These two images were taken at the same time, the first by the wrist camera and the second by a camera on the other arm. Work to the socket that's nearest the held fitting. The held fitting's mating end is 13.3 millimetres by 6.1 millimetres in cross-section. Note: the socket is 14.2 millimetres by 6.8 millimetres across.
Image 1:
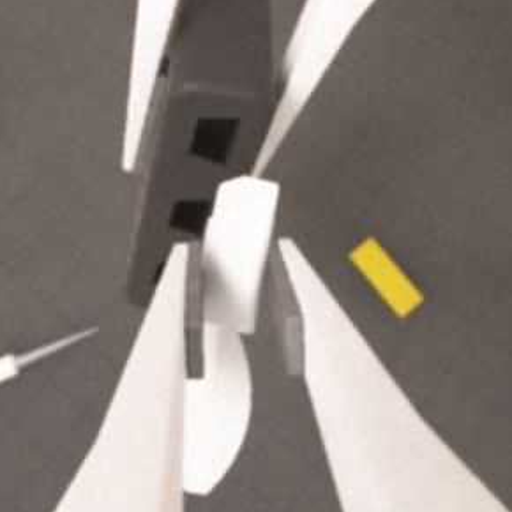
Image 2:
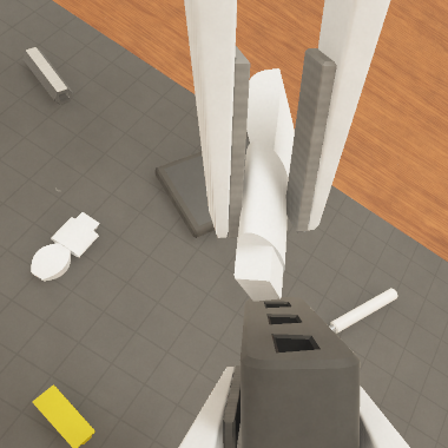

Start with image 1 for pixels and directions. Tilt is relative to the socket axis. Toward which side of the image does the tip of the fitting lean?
Right
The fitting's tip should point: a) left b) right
a
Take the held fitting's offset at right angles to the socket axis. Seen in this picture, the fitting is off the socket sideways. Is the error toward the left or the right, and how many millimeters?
Toward the right, 6.6 mm
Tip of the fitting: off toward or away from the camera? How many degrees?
Toward, 24°
